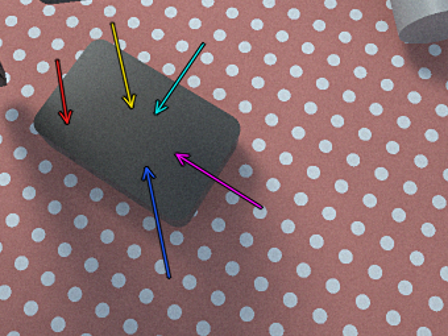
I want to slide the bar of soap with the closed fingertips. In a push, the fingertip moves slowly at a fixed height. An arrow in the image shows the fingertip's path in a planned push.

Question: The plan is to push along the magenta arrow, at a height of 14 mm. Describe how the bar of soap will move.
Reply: It slides along with almost no turn.
